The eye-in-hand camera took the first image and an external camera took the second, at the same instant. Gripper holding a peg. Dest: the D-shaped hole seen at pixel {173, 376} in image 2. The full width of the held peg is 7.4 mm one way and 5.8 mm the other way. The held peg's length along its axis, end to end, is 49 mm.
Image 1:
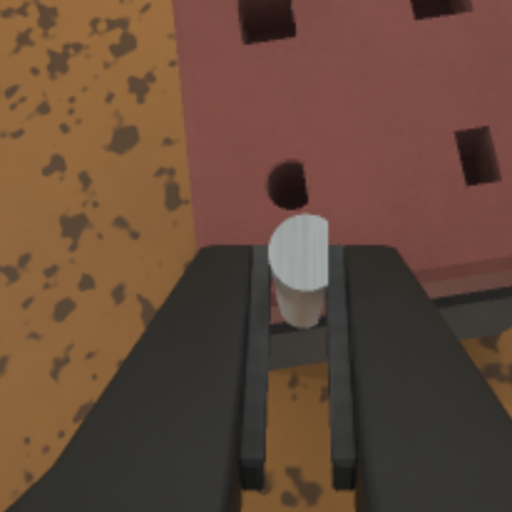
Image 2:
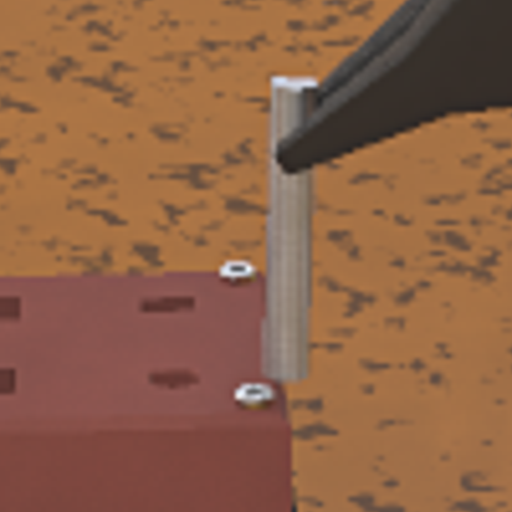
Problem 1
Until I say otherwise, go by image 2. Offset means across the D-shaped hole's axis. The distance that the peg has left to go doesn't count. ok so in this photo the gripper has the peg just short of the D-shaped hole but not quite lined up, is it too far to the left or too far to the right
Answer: too far to the right
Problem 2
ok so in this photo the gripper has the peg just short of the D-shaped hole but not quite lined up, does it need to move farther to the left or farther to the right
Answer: farther to the left
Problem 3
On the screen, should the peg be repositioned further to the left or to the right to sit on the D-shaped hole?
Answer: It should be repositioned further to the left.
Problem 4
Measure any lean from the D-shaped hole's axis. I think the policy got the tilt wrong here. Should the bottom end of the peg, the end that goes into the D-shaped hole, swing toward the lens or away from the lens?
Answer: away
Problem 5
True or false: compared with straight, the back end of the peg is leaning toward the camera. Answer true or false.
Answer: false
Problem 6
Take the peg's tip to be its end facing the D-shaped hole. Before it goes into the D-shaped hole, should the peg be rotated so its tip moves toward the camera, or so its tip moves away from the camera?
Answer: It should be rotated so its tip moves away from the camera.
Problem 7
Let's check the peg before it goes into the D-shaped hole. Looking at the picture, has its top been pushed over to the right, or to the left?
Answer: Right
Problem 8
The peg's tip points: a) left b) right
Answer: a
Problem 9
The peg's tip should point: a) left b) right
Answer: b
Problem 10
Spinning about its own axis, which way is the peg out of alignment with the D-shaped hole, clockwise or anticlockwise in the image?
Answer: It's out clockwise.
